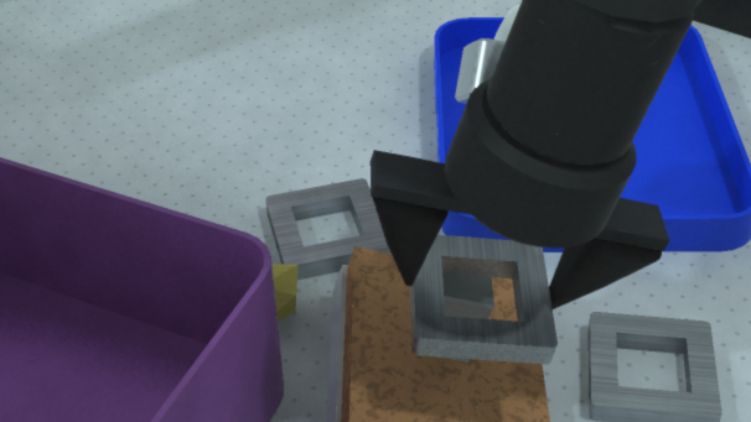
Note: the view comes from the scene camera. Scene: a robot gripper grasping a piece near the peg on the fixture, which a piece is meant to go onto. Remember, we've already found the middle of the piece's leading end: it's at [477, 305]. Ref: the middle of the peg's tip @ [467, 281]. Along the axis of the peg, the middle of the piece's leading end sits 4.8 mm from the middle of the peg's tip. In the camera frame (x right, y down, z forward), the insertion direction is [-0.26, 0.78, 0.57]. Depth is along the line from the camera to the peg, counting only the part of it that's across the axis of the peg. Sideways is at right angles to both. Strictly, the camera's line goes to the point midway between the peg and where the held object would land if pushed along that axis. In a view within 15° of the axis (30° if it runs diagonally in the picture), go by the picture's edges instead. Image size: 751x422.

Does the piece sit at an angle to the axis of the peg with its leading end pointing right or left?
right
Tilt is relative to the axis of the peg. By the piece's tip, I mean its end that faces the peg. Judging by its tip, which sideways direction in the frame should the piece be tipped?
Left
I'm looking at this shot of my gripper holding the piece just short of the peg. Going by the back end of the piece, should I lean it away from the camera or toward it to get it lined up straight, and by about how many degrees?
Away from the camera, 6°
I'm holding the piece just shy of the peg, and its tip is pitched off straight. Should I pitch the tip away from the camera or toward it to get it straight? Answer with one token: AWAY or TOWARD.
TOWARD
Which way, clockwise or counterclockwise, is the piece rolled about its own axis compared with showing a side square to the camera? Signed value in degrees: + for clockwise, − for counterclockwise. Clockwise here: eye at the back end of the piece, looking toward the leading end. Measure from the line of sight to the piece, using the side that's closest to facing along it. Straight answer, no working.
-16
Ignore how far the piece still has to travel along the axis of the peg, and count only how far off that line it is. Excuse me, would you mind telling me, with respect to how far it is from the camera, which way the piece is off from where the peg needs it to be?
Too near the camera
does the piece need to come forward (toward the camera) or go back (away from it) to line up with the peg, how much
back, 15 mm
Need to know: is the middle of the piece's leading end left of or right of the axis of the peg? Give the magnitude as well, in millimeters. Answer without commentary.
7 mm right
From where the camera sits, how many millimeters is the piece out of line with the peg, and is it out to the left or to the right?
7 mm, to the right
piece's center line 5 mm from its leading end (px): [479, 296]
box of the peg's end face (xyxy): [441, 258, 494, 305]
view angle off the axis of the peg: 48 deg
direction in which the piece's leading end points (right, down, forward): [-0.13, 0.77, 0.63]
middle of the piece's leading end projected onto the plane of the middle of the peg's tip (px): [473, 314]
